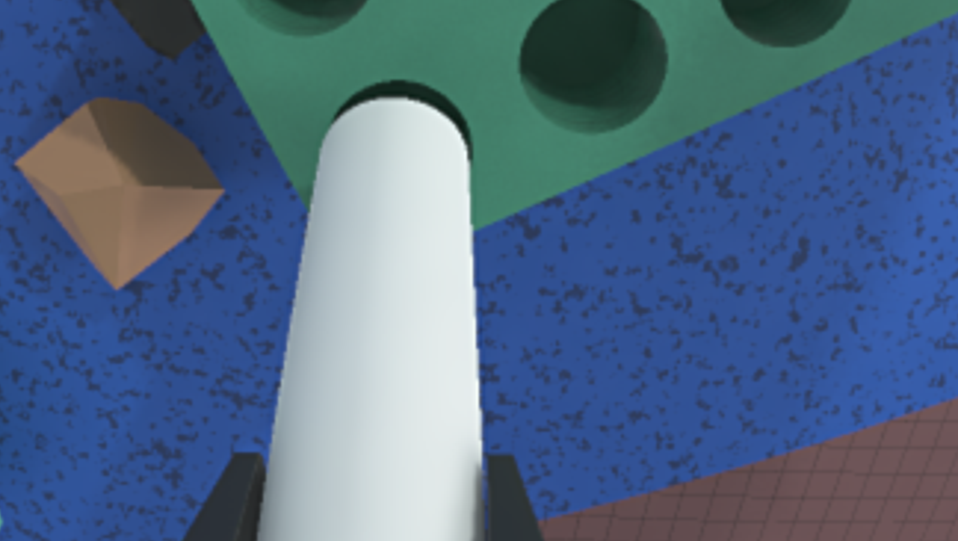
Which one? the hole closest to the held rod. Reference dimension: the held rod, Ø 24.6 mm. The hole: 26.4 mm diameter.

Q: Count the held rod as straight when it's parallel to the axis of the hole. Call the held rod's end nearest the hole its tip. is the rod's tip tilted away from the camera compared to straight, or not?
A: no
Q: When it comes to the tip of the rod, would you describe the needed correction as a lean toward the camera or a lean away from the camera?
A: Away
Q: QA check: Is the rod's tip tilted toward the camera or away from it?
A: The tip is tilted 11° toward the camera.
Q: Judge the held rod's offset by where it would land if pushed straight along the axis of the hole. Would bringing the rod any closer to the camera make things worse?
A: Yes
